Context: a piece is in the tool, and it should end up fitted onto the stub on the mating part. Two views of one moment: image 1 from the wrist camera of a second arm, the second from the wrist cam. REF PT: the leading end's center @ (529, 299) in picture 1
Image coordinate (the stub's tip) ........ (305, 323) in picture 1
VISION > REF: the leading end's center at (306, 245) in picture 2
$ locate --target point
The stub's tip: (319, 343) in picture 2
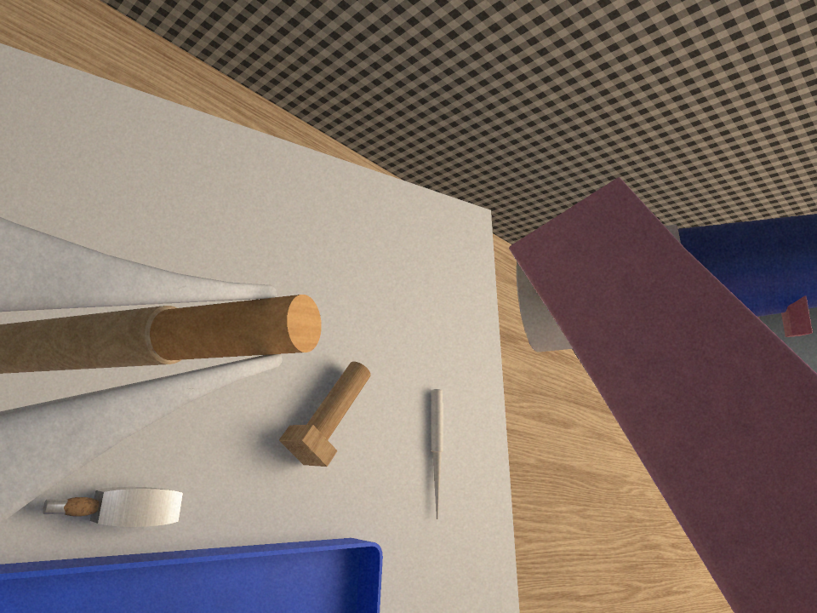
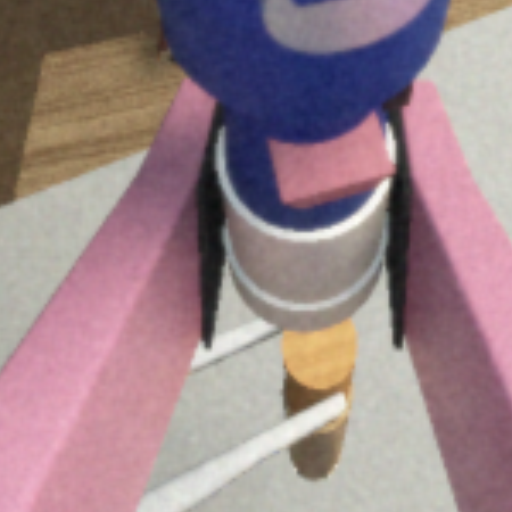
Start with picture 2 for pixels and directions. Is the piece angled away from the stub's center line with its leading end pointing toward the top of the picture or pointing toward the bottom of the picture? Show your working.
Leading end at (306, 245)
50 mm back along its center line: (305, 52)
If it were straight, that would be at (304, 75)
The difference has a component of 23.4 px toward the top of the picture
At about 9.22 px/mm, that's 23.4 / 9.22 = 2.5 mm
Its back end leans asin(2.5 / 50) = 3° that way, so its leading end points toward the bottom of the picture
So: Down
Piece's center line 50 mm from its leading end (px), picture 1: (811, 260)
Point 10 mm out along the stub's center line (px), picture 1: (338, 320)
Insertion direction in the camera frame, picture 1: [-0.90, 0.08, 0.42]
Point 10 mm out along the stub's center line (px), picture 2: (320, 331)
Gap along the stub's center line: 59.1 mm
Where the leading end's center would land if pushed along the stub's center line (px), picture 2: (307, 343)
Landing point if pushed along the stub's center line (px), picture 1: (299, 319)

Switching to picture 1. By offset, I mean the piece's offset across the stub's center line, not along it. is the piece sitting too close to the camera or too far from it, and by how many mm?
too close to the camera, 2.2 mm

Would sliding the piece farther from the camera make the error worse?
No
